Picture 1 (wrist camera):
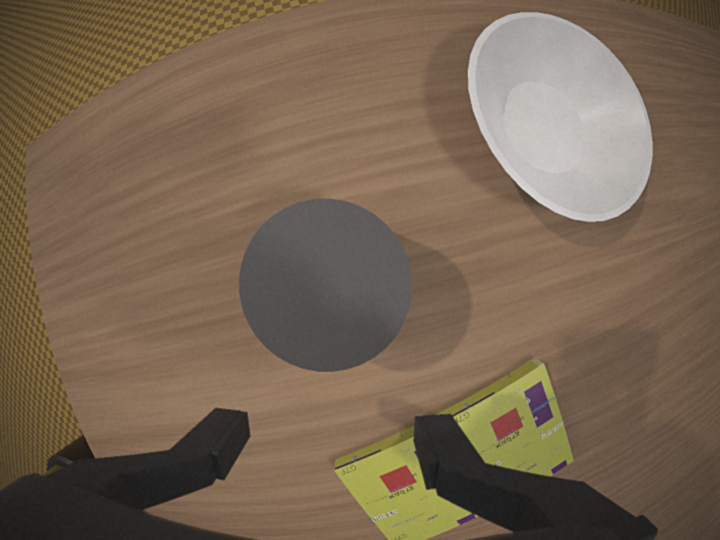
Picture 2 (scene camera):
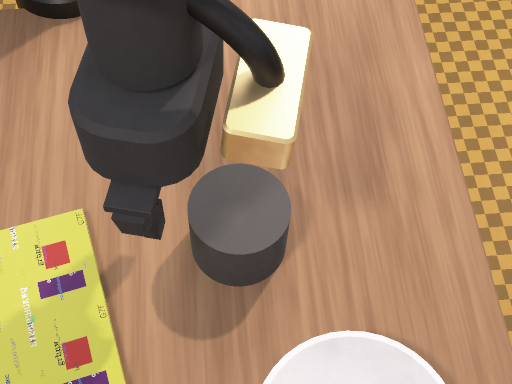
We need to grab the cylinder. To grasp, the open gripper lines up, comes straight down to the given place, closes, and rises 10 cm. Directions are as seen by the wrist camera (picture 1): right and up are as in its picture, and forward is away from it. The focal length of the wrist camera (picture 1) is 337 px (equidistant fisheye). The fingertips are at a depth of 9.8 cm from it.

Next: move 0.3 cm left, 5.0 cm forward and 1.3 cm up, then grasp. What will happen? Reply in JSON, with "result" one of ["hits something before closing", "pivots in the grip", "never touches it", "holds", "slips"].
{"result": "slips"}

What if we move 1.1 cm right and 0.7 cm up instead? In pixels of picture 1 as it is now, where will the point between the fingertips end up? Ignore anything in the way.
(364, 410)

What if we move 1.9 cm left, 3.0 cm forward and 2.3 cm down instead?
(292, 443)

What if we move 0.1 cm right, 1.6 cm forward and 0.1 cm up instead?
(335, 406)

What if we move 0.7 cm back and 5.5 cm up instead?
(324, 252)

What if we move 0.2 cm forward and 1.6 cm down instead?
(331, 465)

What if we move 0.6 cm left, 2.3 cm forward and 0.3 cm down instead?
(319, 408)

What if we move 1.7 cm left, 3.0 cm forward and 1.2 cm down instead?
(296, 421)

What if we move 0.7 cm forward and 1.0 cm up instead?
(331, 393)
